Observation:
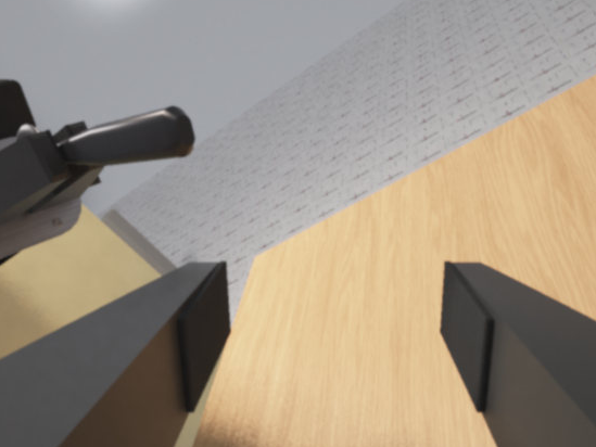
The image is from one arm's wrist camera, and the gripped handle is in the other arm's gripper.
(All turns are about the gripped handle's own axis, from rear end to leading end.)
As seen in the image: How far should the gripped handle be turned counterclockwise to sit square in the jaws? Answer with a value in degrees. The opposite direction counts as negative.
+6
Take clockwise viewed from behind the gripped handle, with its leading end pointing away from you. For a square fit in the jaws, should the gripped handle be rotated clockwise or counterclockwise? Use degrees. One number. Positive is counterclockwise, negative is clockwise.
-6
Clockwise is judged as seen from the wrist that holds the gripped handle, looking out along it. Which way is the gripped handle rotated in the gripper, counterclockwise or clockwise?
counterclockwise
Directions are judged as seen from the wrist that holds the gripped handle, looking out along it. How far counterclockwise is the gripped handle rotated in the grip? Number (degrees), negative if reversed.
+6
